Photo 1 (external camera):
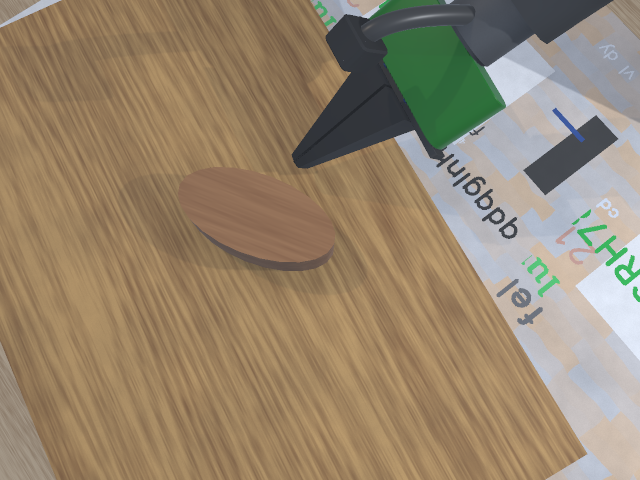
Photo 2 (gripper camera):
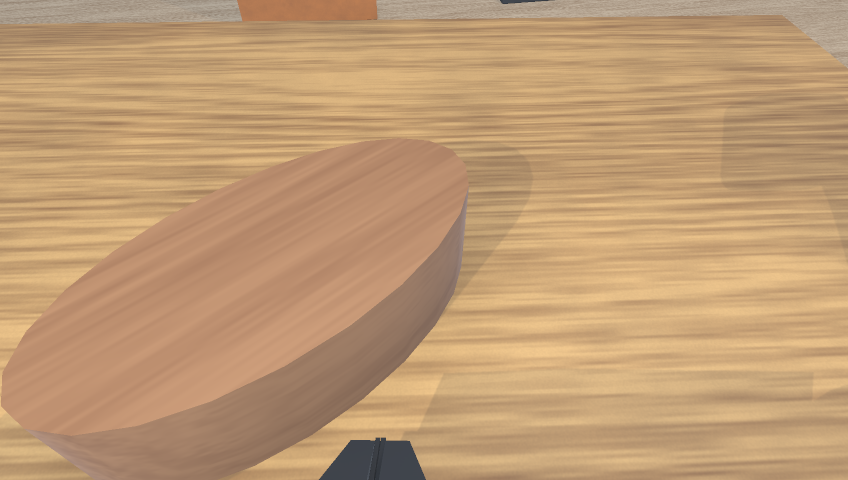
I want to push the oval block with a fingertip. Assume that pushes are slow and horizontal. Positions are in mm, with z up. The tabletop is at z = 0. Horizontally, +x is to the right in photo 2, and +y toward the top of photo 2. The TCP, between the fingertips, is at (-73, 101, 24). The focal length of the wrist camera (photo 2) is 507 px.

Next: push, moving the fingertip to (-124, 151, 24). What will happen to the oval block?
It slides, and turns clockwise by about 35° (seen from above).
